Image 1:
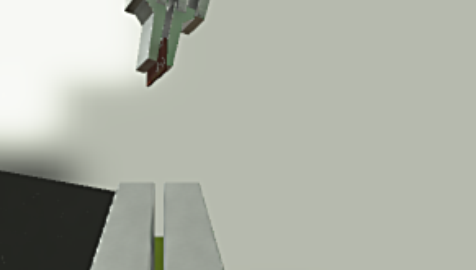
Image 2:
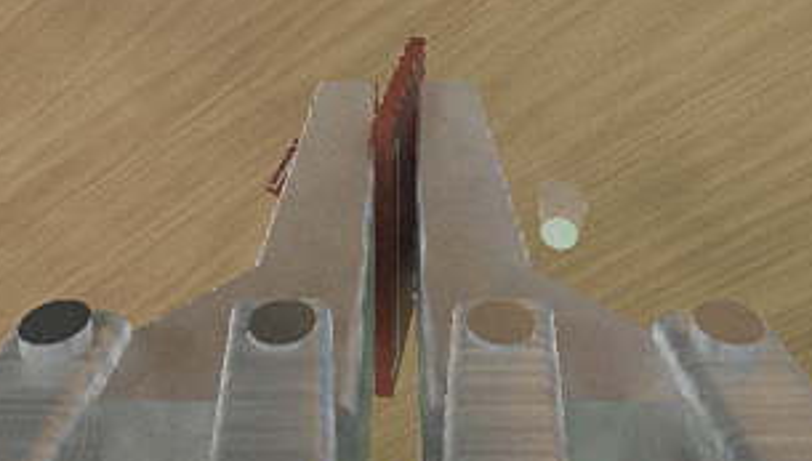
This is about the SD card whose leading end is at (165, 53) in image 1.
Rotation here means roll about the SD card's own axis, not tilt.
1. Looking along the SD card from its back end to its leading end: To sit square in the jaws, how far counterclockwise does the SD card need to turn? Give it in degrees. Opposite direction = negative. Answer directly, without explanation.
9
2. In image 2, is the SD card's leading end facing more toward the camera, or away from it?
away
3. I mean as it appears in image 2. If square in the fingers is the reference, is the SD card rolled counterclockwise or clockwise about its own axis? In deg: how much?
clockwise, 9°
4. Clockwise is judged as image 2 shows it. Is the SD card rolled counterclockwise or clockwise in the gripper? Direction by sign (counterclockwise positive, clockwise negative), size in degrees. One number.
-9
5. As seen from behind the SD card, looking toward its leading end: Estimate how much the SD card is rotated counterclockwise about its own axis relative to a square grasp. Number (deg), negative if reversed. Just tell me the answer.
-9
